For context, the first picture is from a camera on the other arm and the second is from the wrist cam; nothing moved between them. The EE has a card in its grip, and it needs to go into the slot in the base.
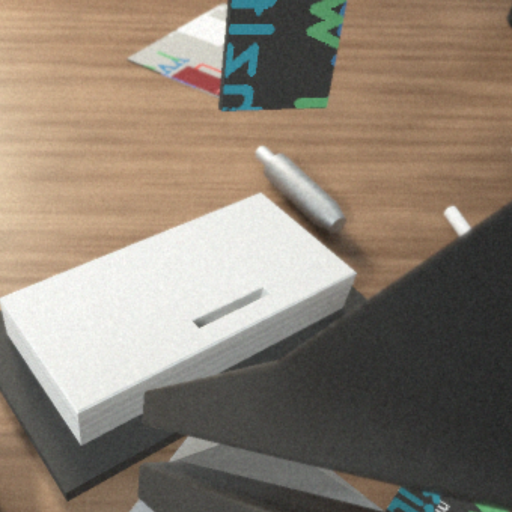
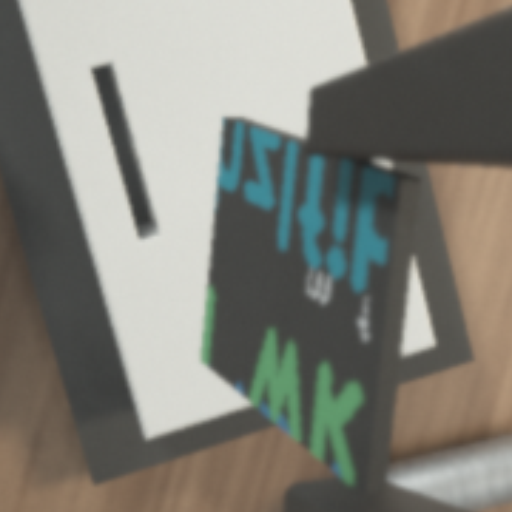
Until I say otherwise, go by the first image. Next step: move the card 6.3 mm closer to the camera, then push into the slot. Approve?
Not yet. Tilt the card's back end 3.8° right and 15.4° closer to the camera, pivoting on its leading end. Roll it 19.3° counterclockwise, as seen from its back end. Then make that move, and push it straight in.
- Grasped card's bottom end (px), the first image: (273, 108)
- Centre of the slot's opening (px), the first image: (232, 306)
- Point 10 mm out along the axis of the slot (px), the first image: (237, 280)
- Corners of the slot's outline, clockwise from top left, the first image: (192, 320), (263, 286), (270, 293), (199, 327)
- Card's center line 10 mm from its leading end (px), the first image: (280, 56)
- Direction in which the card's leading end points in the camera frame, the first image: [-0.03, 0.81, 0.59]
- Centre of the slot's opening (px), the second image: (125, 152)
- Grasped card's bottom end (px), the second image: (220, 239)
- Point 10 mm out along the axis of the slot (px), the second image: (130, 160)
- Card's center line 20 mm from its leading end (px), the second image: (317, 295)
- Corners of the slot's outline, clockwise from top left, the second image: (90, 68), (111, 62), (160, 235), (138, 241)
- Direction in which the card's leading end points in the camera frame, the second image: [-0.47, -0.17, 0.87]
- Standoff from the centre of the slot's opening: 54.6 mm
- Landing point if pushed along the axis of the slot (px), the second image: (164, 176)
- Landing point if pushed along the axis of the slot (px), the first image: (235, 290)
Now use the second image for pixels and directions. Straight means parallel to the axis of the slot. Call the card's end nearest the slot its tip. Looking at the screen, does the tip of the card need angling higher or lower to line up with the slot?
Lower
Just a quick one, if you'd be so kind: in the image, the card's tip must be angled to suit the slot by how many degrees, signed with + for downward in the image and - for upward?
+4.8°
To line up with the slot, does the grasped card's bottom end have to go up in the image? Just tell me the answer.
Yes
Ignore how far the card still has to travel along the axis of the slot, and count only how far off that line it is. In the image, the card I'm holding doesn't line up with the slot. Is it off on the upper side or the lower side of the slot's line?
lower
